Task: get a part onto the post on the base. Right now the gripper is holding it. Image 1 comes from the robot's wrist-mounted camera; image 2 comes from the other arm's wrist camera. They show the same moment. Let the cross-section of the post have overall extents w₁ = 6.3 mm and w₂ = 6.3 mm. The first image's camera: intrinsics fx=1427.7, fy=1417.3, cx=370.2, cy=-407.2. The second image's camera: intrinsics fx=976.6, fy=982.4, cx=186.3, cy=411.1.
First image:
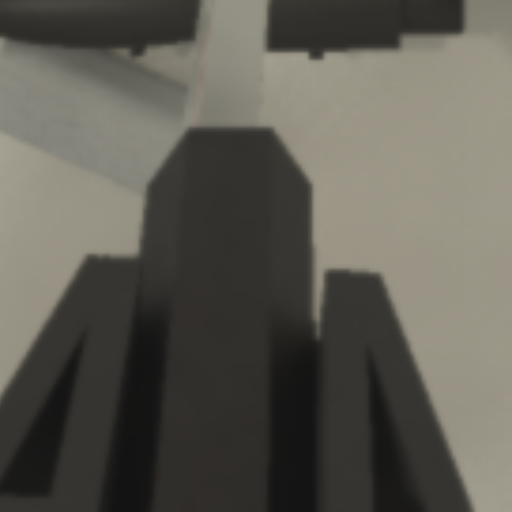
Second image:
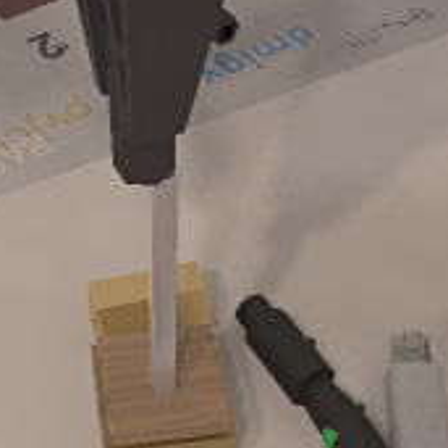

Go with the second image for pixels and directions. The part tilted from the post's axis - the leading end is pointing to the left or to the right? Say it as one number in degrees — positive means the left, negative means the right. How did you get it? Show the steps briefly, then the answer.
Leading end at (144, 168)
10 mm back along its center line: (143, 131)
If it were straight, that would be at (143, 132)
The difference has a component of 0.7 px to the left
At about 4.55 px/mm, that's 0.7 / 4.55 = 0.2 mm
Its rear end leans asin(0.2 / 10) = 1° that way, so its leading end points to the right
Final answer: -1
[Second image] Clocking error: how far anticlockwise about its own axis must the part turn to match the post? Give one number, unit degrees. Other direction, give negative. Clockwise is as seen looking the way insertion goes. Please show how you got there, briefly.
Across its leading end, its midline runs from (114, 166) to (174, 169)
Matched to the post, that would run from (115, 171) to (173, 165)
So it's rolled about 13° clockwise
Final answer: +13
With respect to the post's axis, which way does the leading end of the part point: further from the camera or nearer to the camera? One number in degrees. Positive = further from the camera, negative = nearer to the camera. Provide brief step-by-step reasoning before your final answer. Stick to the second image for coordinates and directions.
If it were straight, the part would be seen about 50° from end-on
It's seen about 52° from end-on
Its rear end leans 52 - 50 = 2° further from the camera, so its leading end points nearer to the camera
Final answer: -2
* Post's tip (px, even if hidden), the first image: (210, 208)
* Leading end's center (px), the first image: (229, 182)
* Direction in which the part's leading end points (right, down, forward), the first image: [-0.06, -0.33, 0.94]
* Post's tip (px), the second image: (163, 171)
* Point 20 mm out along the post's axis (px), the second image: (162, 96)
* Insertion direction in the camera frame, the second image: [-0.02, 0.59, 0.81]
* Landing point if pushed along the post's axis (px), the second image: (144, 171)
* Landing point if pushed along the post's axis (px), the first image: (230, 174)
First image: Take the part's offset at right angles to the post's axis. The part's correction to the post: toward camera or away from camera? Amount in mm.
Away from camera, 4.0 mm.
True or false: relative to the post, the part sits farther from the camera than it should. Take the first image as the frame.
False
